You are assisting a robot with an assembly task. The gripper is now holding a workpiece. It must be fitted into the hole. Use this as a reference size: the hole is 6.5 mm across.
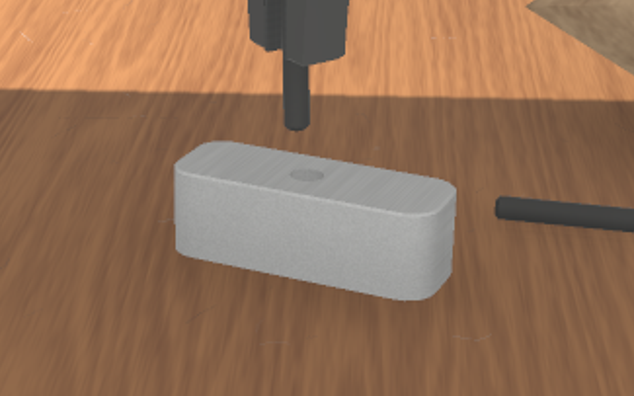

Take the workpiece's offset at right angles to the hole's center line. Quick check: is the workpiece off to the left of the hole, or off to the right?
It's off to the left.

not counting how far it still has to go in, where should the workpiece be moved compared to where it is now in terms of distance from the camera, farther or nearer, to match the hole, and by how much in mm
farther, 4.3 mm

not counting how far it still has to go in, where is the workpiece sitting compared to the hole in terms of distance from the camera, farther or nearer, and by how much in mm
nearer, 4.3 mm
